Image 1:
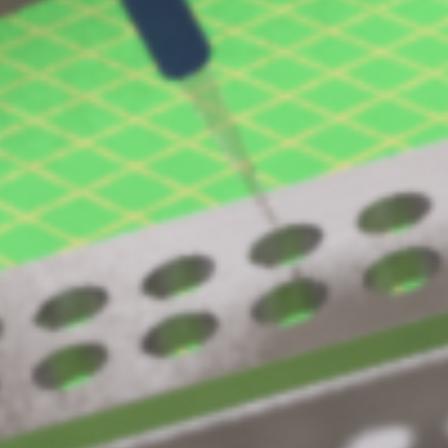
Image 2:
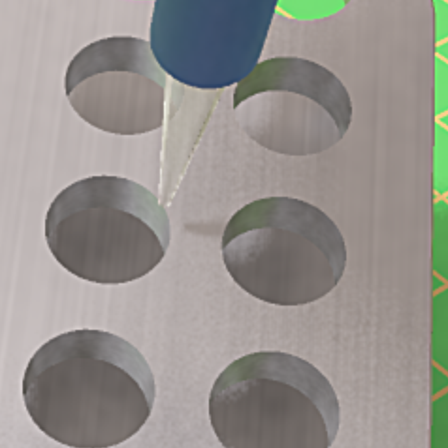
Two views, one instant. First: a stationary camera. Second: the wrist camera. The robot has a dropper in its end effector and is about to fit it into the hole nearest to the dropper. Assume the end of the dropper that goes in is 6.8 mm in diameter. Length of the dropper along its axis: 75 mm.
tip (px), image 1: (278, 230)
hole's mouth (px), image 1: (285, 245)
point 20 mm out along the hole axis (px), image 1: (252, 151)
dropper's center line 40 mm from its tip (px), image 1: (180, 49)
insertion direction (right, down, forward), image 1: [0.30, 0.82, 0.49]
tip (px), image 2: (164, 202)
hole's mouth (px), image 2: (107, 228)
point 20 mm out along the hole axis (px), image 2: (120, 132)
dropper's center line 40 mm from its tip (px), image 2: (209, 24)
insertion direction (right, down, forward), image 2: [-0.08, 0.47, 0.88]
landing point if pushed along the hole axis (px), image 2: (159, 231)
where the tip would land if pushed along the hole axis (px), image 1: (289, 260)
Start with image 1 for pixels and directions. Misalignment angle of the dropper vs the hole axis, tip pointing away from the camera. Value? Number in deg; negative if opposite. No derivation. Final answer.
0
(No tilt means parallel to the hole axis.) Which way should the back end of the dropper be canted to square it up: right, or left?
It should be canted right.
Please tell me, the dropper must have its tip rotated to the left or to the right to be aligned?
To the left.
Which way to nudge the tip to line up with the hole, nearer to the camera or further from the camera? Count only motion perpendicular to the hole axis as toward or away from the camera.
further
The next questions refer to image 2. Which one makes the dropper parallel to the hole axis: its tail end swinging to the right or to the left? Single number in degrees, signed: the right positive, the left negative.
-1
